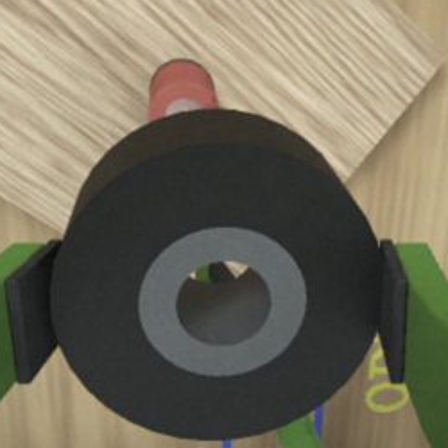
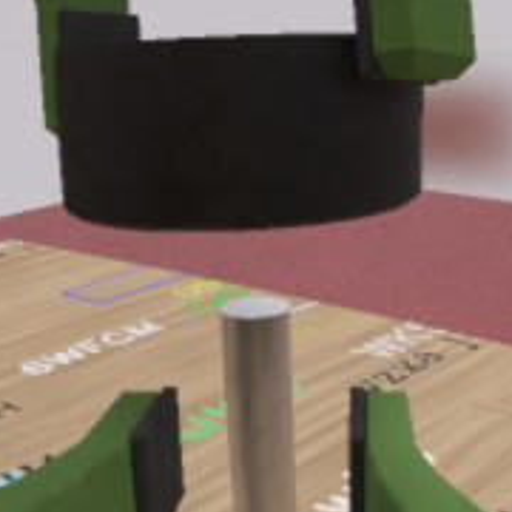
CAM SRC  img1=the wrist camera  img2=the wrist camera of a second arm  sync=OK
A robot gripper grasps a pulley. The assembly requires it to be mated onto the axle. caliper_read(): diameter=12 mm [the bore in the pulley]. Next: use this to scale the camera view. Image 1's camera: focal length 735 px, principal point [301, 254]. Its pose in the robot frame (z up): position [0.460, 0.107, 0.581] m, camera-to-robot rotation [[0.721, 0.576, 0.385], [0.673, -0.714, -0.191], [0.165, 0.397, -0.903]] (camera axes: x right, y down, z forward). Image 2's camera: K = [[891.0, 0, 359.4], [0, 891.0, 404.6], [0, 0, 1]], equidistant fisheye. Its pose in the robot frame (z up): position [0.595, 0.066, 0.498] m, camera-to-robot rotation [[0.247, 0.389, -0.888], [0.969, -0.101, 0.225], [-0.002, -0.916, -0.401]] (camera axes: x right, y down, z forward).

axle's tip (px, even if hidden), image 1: [191, 184]
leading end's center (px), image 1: [215, 247]
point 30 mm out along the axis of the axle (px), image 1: [198, 258]
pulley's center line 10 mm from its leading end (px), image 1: [219, 275]
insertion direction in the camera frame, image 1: [-0.17, -0.40, 0.90]
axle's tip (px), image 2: [254, 307]
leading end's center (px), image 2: [242, 194]
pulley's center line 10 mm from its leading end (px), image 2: [239, 110]
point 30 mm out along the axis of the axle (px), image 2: [247, 69]
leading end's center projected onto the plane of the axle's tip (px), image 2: [247, 320]
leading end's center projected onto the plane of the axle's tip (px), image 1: [209, 211]

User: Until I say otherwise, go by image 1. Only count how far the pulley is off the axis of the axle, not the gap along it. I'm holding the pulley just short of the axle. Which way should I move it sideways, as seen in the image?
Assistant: Left.

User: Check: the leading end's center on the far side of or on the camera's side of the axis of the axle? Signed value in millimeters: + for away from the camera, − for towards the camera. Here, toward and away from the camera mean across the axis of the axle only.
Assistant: 5

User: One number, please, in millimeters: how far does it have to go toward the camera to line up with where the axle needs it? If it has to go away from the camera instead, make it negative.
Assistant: +5 mm
